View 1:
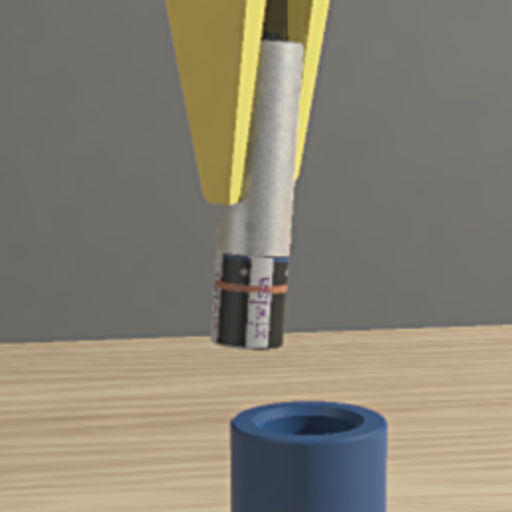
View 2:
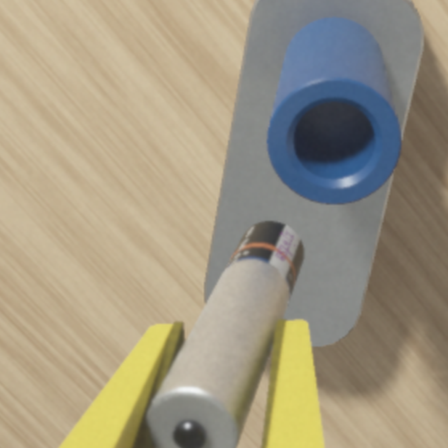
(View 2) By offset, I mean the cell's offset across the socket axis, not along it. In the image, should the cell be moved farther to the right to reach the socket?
Yes
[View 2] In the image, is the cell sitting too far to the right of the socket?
No
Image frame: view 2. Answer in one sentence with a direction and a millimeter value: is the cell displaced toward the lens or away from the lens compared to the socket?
It is displaced 16.4 mm away from the lens.
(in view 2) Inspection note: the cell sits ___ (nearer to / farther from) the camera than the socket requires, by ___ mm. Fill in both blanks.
Farther from, 16.4 mm
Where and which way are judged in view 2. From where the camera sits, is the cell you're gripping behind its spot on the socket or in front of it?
Behind
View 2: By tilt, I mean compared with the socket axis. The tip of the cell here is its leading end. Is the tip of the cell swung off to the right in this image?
Yes.
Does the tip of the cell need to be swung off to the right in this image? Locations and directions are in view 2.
No.
